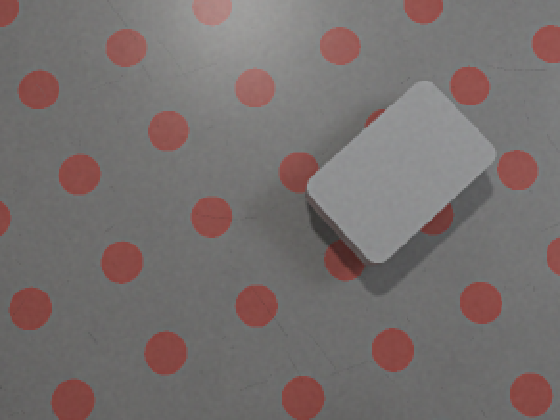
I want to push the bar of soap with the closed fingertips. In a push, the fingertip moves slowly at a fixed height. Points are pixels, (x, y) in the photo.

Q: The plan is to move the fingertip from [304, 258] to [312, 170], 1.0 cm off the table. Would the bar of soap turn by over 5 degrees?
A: Yes.
